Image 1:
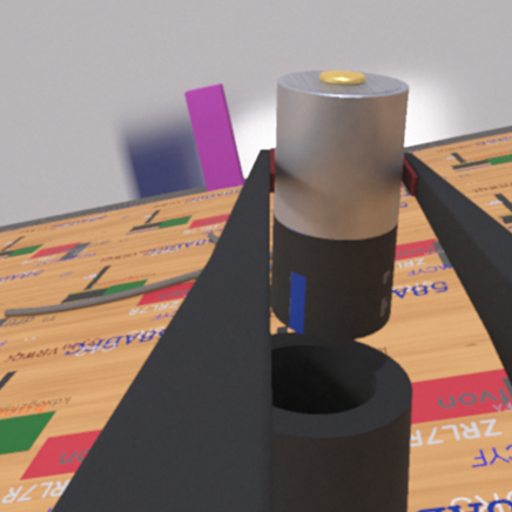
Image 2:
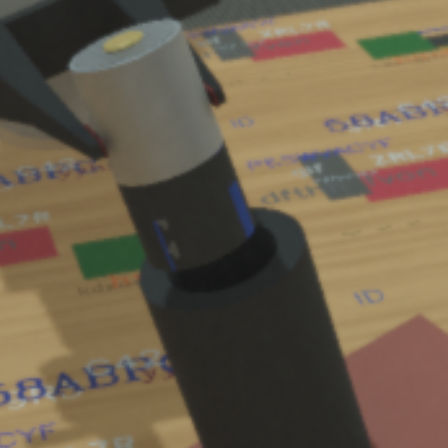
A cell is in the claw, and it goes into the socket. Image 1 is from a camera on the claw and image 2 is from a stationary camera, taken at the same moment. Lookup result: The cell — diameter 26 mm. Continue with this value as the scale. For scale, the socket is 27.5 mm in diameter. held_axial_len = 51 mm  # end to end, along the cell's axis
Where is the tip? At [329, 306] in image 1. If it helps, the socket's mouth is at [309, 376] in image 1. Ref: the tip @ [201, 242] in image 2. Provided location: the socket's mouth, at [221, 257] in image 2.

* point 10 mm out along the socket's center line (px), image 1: [311, 328]
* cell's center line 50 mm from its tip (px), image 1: [342, 80]
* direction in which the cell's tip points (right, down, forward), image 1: [-0.02, 0.97, 0.24]
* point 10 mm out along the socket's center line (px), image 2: [209, 222]
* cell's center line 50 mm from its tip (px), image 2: [124, 44]
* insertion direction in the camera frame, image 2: [0.30, 0.81, 0.50]
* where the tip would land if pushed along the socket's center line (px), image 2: [215, 281]
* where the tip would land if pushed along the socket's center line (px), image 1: [328, 356]
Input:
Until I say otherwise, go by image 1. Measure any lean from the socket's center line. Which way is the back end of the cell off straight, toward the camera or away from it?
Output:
Toward the camera, by 9°.
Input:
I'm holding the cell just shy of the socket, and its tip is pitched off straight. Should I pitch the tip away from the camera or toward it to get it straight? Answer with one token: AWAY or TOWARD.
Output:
TOWARD
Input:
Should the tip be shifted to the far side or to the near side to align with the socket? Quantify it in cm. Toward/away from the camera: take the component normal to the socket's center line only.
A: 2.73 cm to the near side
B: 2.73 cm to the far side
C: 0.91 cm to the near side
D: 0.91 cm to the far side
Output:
C
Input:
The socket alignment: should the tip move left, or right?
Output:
left
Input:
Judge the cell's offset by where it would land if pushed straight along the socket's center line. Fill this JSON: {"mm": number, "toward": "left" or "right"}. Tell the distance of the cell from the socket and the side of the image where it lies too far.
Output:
{"mm": 3.8, "toward": "right"}
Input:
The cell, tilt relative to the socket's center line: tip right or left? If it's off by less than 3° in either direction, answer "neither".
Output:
neither
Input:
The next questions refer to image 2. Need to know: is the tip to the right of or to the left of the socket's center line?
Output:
left
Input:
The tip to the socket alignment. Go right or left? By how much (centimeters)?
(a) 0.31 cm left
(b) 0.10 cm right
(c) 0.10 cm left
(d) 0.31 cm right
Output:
d
